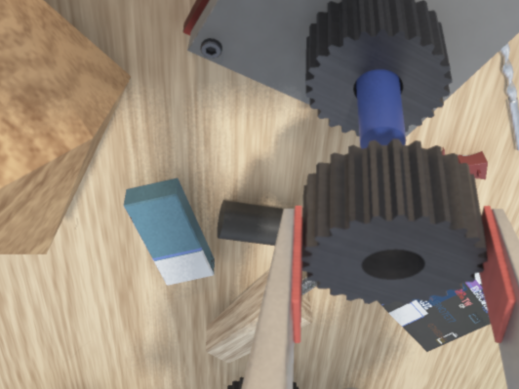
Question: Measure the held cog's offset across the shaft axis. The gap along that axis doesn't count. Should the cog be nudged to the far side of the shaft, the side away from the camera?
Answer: Yes

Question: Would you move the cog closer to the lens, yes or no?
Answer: No

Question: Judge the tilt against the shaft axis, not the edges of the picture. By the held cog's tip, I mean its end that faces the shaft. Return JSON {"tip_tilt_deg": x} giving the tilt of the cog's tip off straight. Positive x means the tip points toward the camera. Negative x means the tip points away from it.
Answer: {"tip_tilt_deg": 3}

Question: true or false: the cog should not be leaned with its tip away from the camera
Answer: false

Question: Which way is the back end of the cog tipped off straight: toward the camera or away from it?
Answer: The back end is tipped away from the camera.
